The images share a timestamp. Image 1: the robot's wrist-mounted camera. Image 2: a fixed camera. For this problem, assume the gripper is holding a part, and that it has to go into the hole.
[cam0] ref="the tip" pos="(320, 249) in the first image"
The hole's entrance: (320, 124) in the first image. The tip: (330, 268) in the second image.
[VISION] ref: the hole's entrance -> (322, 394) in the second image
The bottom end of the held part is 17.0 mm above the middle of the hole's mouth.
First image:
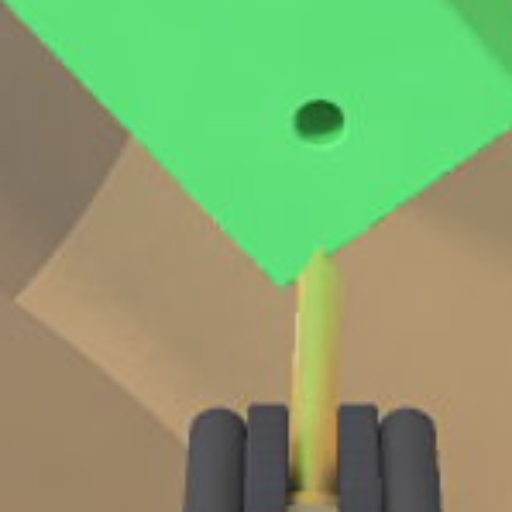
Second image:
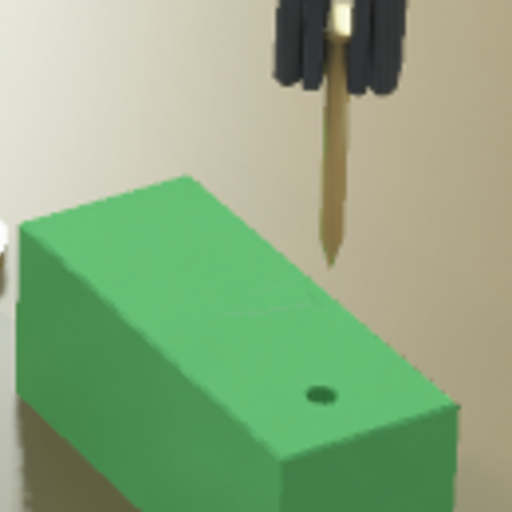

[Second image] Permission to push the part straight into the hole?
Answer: Yes. It's lined up and straight, so guide it straight in.
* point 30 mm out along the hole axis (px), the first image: (315, 354)
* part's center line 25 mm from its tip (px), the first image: (313, 474)
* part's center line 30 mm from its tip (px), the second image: (339, 34)
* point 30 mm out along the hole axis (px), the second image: (333, 166)
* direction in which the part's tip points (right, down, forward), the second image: [-0.02, 0.88, 0.47]
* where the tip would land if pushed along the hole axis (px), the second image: (324, 396)
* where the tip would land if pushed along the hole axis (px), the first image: (323, 127)
